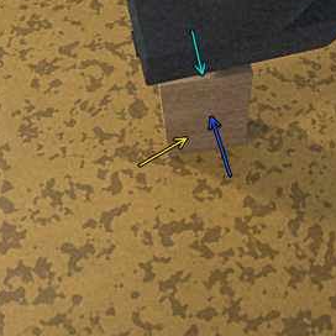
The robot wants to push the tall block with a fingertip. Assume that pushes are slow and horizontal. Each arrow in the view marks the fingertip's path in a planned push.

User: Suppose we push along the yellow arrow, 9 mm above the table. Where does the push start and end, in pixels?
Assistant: From (140, 165) to (186, 138)

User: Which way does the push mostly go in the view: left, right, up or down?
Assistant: right

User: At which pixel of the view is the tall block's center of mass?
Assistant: (203, 101)

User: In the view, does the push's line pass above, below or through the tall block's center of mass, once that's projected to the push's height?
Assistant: Through it

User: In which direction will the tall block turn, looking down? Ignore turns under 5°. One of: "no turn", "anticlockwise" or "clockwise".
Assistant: no turn
